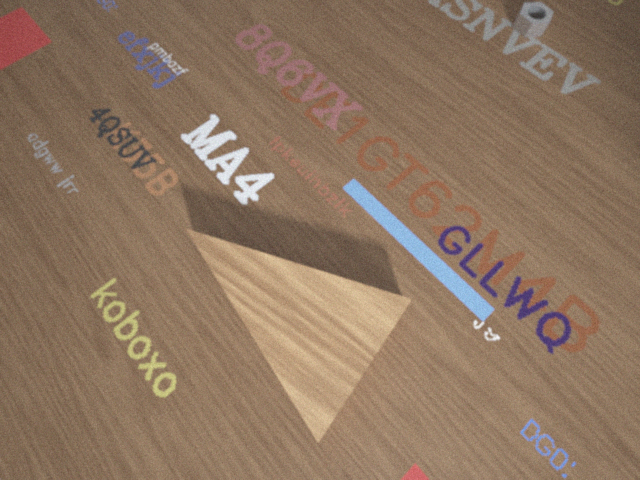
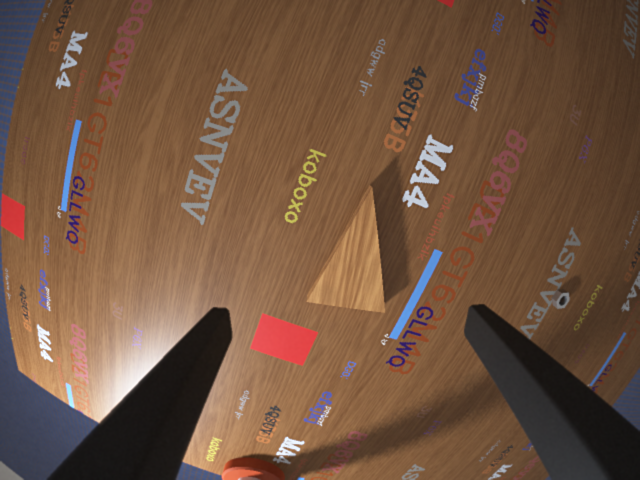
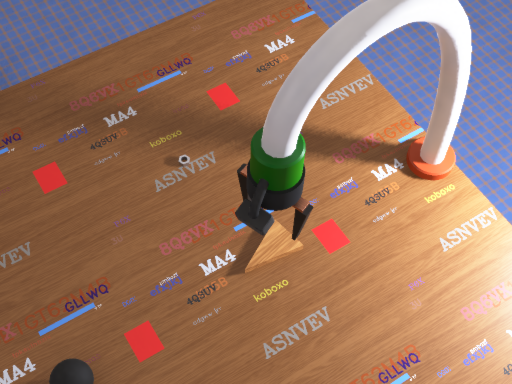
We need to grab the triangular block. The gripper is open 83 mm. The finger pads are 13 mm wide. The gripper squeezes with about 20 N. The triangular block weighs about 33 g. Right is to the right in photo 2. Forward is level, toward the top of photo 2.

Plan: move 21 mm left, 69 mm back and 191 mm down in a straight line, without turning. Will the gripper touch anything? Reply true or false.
true
